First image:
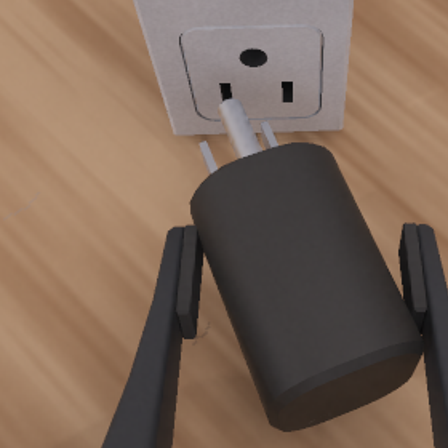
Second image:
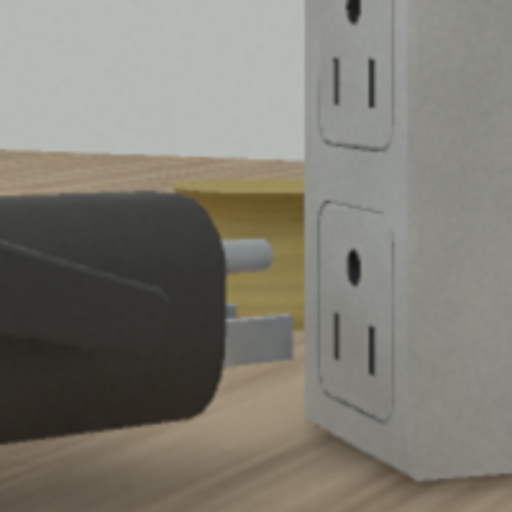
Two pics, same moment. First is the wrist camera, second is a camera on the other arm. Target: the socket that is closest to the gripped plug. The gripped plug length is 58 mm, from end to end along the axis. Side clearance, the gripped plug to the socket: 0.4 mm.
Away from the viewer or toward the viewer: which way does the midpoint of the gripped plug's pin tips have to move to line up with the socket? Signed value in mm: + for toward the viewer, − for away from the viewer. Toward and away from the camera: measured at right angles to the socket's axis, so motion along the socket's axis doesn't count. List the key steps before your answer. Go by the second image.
The second image: tip at (263, 295), socket at (353, 308)
The first image: tip at (231, 124), socket at (255, 77)
Let g be the gap along the axis, d the offset away from the second image's camera, and s the offset downward in the second image
s ≈ -2.5 mm
In the second image it looks 13.0 mm out along the axis: 0.92 g + 0.4 d = 13.0
In the first image it looks -4.8 mm across the axis (right is positive): -0.98 d + 0.21 s = -4.8
Solving: g = 12.2 mm, d = 4.4 mm
So: 4.4
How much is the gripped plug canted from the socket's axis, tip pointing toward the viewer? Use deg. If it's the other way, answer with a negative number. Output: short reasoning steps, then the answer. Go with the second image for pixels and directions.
If it were straight, the gripped plug would be seen about 69° from end-on
It's seen about 50° from end-on
Its rear end leans 69 - 50 = 19° toward the viewer, so its tip points away from the viewer
So: -19
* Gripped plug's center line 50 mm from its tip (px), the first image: (331, 354)
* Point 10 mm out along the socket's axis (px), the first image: (256, 119)
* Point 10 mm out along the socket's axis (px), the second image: (290, 311)
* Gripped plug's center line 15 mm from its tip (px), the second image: (182, 302)
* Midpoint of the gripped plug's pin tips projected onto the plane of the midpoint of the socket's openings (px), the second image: (341, 291)
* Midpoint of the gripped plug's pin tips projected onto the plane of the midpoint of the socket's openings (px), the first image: (231, 72)
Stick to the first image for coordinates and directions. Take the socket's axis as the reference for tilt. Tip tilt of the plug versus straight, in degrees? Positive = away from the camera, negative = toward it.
+3°
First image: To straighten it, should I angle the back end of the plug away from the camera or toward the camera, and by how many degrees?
Away from the camera, 3 degrees
